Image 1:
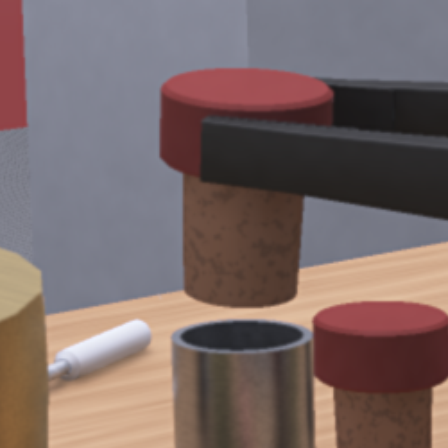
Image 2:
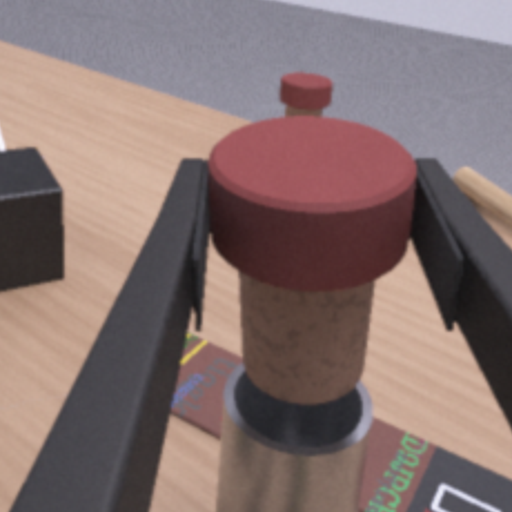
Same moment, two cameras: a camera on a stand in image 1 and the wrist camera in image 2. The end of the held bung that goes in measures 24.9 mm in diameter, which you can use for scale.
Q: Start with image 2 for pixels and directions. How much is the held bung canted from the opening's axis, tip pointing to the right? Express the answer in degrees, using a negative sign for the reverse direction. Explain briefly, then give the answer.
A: Tip at (302, 357)
30 mm back along its center line: (308, 223)
If it were straight, that would be at (318, 217)
The difference has a component of 9.5 px to the left
At about 5.65 px/mm, that's 9.5 / 5.65 = 1.7 mm
Its rear end leans asin(1.7 / 30) = 3° that way, so its tip points to the right
So: 3
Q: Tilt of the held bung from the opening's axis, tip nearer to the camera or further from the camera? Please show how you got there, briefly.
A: If it were straight, the held bung would be seen about 53° from end-on
It's seen about 48° from end-on
Its rear end leans 53 - 48 = 5° nearer to the camera, so its tip points further from the camera
So: further
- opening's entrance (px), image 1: (241, 335)
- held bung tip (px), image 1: (240, 290)
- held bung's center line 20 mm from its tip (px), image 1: (243, 197)
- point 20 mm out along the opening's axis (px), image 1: (238, 241)
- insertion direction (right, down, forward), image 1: [0.04, 0.99, 0.14]
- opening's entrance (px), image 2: (298, 397)
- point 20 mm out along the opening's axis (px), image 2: (308, 310)
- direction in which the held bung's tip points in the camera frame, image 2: [0.00, 0.92, 0.38]
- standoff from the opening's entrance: 9.6 mm
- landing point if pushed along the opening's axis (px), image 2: (298, 397)
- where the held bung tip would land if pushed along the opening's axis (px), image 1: (241, 335)
